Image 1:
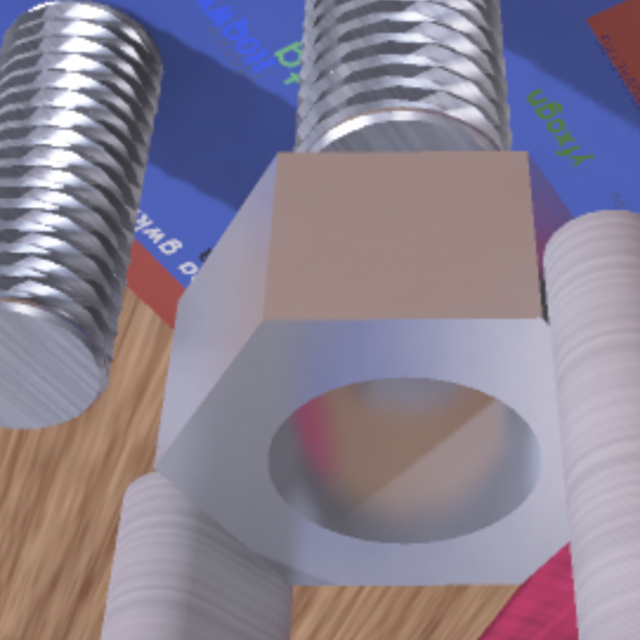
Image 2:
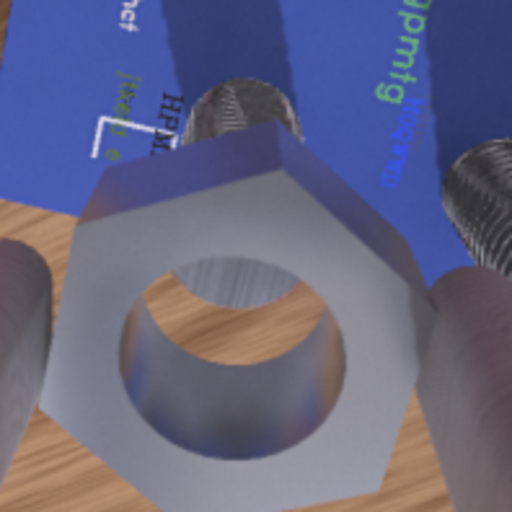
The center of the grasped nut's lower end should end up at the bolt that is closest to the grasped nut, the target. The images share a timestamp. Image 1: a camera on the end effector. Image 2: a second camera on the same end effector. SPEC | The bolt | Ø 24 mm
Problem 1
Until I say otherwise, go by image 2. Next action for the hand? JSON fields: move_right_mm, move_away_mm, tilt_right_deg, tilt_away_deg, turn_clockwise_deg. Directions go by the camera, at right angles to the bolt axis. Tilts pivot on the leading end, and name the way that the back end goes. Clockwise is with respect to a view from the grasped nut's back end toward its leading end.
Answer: {"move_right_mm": 0.1, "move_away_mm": 0.0, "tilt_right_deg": 0, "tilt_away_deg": 0, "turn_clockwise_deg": 0}
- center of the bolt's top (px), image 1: [403, 199]
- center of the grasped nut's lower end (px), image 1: [404, 297]
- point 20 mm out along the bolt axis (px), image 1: [403, 342]
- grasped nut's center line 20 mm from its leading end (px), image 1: [404, 462]
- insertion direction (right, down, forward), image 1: [-0.01, -0.70, 0.72]
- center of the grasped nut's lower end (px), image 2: [234, 280]
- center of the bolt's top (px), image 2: [238, 238]
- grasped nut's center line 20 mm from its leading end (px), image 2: [231, 360]
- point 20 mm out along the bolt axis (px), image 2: [234, 300]
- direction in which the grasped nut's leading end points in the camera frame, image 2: [0.09, -0.26, 0.96]
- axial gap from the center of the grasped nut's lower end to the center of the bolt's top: 14 mm
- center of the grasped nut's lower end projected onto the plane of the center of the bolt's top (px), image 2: [237, 238]
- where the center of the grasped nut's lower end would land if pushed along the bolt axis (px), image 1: [404, 198]
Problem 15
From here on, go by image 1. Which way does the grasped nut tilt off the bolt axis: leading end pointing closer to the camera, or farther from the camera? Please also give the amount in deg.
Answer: closer, 0.1°
